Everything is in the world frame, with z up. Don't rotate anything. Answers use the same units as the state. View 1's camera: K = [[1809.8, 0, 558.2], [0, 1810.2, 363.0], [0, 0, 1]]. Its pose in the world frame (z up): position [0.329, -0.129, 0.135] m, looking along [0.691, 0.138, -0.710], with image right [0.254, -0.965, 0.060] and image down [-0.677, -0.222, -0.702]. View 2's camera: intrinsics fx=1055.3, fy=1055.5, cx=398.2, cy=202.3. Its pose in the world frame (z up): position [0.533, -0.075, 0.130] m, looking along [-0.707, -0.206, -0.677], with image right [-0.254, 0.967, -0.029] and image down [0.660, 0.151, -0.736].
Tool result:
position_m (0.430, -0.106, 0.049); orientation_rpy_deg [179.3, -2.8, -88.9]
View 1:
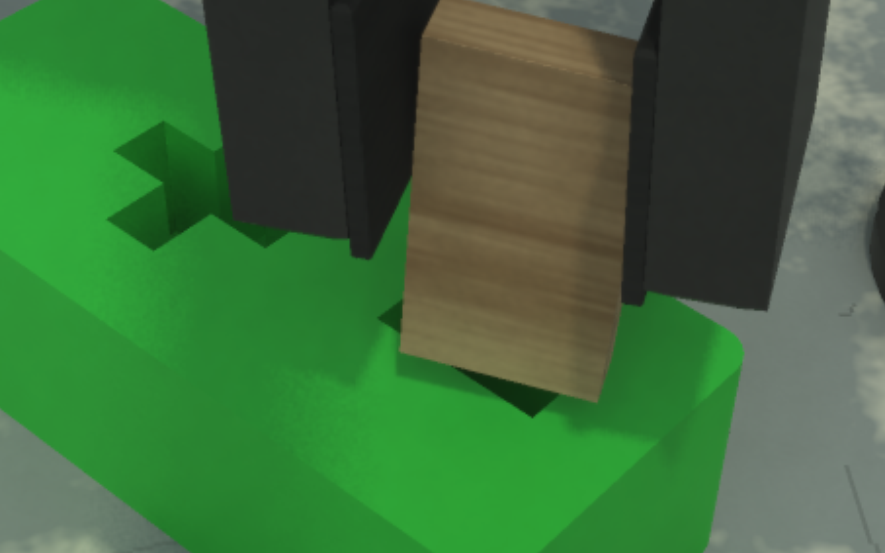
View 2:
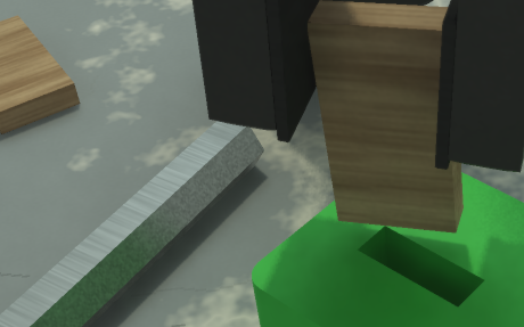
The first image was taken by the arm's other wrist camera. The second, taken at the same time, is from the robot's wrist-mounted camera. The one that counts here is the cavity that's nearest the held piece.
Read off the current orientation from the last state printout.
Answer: [179.3, -2.8, -88.9]
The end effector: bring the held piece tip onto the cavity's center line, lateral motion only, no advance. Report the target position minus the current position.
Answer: (0.004, 0.004, 0.000)
